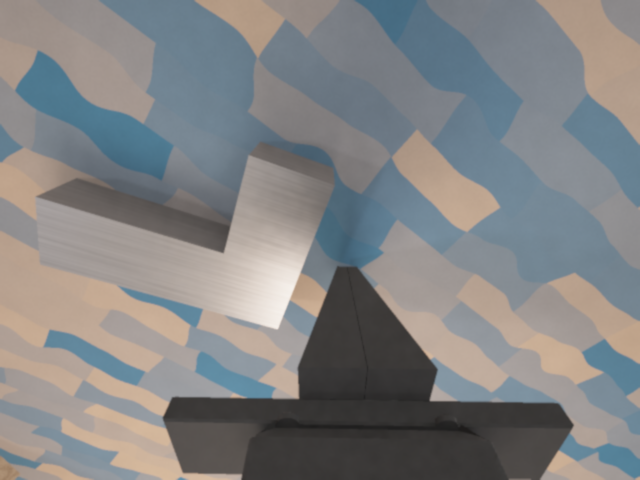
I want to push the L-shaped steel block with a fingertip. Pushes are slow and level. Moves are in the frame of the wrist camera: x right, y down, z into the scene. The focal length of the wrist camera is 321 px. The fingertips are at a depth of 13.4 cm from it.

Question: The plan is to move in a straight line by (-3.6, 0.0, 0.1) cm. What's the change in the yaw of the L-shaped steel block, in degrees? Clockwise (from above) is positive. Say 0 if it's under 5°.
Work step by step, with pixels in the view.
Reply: The push goes from (346, 278) to (260, 278).
In the view, it goes mostly left.
The center of mass is at (207, 243). Projected to the push's height, it's at (211, 237).
The push's line passes below the center of mass.
Pushing left, below the center of mass, turns it clockwise.
Answer: 8

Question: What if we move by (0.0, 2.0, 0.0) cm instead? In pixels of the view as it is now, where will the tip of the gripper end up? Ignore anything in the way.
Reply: (346, 325)

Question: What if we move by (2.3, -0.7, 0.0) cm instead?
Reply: (399, 262)
